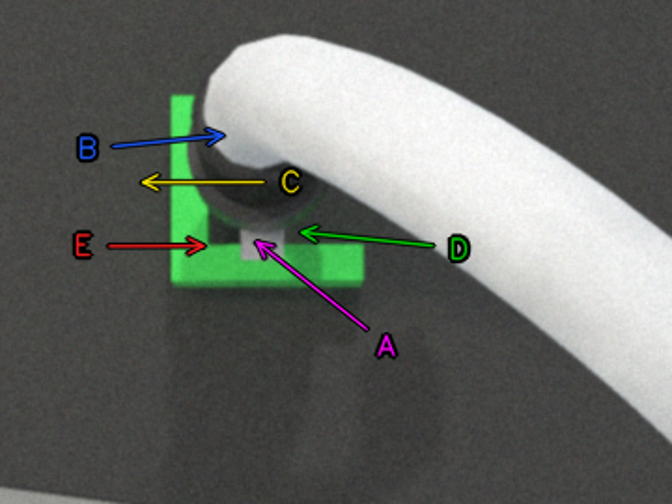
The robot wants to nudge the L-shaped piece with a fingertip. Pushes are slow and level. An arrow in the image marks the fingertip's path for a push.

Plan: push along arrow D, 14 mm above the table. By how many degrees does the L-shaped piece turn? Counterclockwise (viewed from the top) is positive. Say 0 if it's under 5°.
0

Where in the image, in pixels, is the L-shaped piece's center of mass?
[233, 226]

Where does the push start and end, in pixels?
From [432, 245] to [301, 232]
